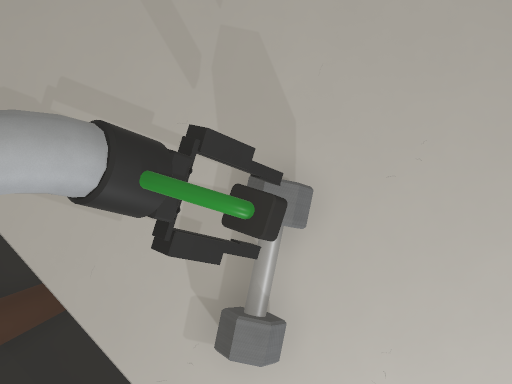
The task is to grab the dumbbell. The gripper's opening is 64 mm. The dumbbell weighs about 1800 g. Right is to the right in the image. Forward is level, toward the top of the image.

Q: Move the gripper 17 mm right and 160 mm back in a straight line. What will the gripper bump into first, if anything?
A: Nothing
